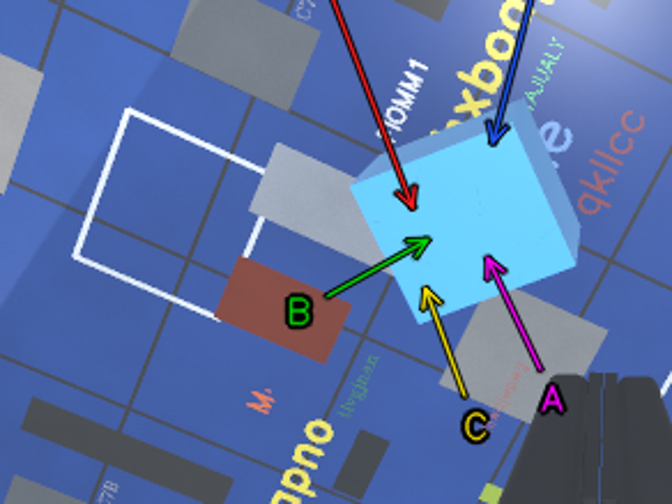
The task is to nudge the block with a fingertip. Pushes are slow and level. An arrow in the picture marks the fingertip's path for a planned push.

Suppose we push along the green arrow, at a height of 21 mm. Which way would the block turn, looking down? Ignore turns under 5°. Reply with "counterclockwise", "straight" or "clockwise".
straight
